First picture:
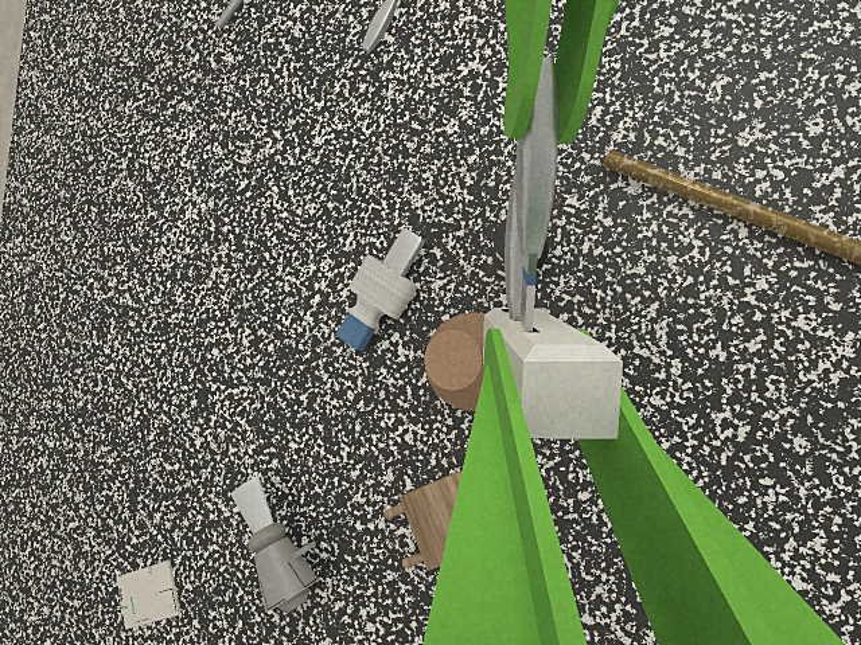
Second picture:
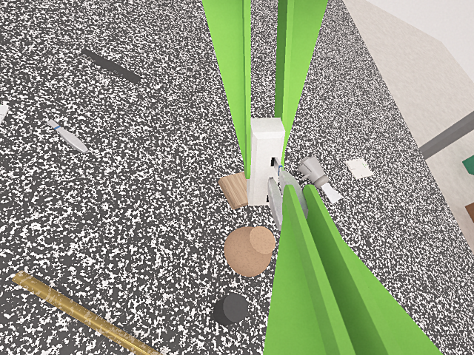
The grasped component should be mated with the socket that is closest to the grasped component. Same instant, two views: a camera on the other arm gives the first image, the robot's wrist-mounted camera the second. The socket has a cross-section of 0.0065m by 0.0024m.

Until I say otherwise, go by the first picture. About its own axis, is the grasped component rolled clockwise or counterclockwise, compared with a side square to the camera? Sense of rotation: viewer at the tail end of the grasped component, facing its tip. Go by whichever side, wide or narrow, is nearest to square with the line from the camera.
counterclockwise

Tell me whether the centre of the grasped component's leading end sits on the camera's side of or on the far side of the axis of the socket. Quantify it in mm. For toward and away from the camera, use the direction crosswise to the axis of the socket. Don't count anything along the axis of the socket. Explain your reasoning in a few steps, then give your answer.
The first picture: tip at (526, 326), socket at (531, 329)
The second picture: tip at (275, 162), socket at (273, 161)
Let g be the gap along the axis, d the offset away from the first picture's camera, and s the offset to the right in the first picture
s ≈ -1.0 mm
In the first picture it looks 0.7 mm out along the axis: 0.99 g + 0.16 d = 0.7
In the second picture it looks 0.5 mm out along the axis: 0.66 g + 0.66 d - 0.36 s = 0.5
Solving: g = 0.8 mm, d = -0.6 mm
Answer: camera's side, 0.6 mm

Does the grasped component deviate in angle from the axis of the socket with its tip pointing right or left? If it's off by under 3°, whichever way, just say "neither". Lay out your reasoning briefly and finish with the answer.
Tip at (526, 326)
30 mm back along its center line: (535, 172)
If it were straight, that would be at (532, 172)
The difference has a component of 3.2 px right
At about 5.49 px/mm, that's 3.2 / 5.49 = 0.6 mm
Its tail end leans asin(0.6 / 30) = 1° that way, so its tip points left
Answer: neither

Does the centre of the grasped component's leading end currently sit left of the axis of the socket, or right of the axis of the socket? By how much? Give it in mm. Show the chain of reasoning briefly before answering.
Tip at (526, 326), socket at (531, 329)
Gap along the axis ≈ 0.8 mm
Pushed straight in, it lands at (526, 329)
Its miss has a component of 5.2 px left
Scale that way ≈ 5.04 px/mm
Offset = 5.2 / 5.04 = 1.0 mm
Answer: left, 1.0 mm

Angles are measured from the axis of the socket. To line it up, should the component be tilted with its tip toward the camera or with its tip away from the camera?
Tilt it 14° with its tip toward the camera.

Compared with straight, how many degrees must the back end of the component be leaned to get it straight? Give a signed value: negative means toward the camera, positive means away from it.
+14°
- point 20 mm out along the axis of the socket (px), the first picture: (535, 229)
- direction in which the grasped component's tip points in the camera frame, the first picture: [0.02, 0.92, 0.39]
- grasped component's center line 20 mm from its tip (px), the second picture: (285, 179)
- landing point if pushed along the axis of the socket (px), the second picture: (275, 161)
